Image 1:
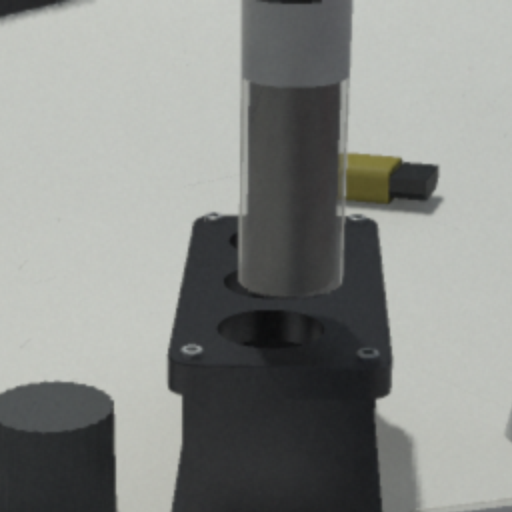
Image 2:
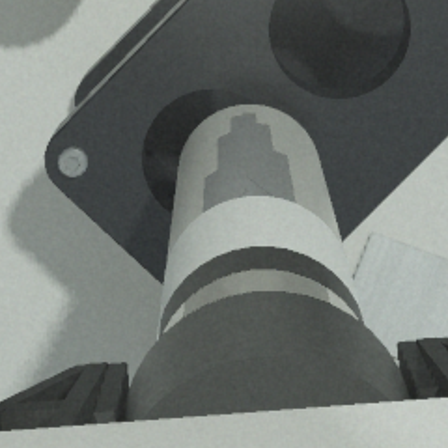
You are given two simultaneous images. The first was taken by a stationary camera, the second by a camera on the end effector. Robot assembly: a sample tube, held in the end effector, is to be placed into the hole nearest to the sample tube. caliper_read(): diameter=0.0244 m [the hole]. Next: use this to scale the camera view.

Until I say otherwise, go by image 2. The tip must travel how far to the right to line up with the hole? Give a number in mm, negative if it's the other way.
-6.2
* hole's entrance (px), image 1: (270, 328)
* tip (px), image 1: (290, 283)
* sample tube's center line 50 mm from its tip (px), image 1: (295, 62)
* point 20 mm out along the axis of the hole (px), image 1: (272, 244)
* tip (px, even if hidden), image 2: (249, 172)
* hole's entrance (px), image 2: (212, 158)
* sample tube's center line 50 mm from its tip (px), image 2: (258, 295)
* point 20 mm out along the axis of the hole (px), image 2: (211, 195)
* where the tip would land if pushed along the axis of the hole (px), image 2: (248, 156)
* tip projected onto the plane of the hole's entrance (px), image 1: (289, 321)
